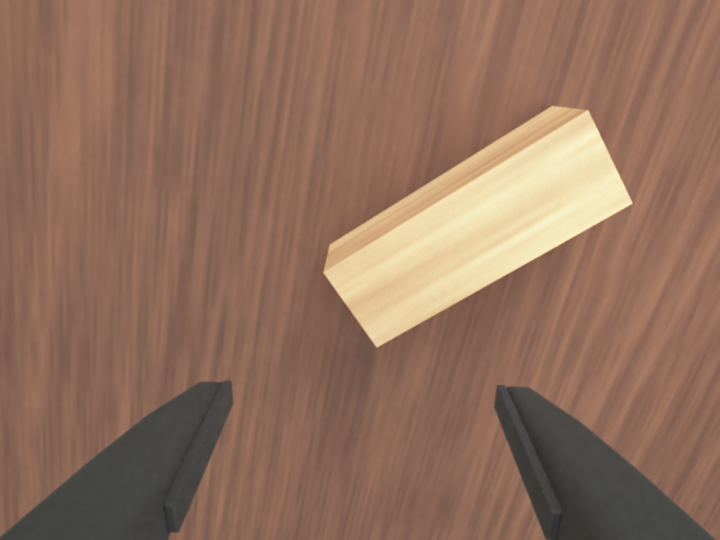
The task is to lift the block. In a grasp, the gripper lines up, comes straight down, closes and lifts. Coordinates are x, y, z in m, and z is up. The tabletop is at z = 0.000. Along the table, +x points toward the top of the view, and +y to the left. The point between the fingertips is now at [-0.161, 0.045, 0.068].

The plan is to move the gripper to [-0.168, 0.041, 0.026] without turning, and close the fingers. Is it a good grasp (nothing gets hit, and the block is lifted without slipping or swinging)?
No

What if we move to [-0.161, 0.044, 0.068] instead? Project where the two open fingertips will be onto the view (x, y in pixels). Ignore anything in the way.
[233, 391] and [495, 395]

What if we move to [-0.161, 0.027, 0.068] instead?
[303, 392] and [566, 396]

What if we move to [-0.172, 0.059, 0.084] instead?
[159, 468] and [445, 473]

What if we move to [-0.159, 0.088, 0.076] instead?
[42, 401] and [319, 405]

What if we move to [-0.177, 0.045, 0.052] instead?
[250, 407] and [477, 411]

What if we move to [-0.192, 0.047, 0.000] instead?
[274, 362] and [441, 365]
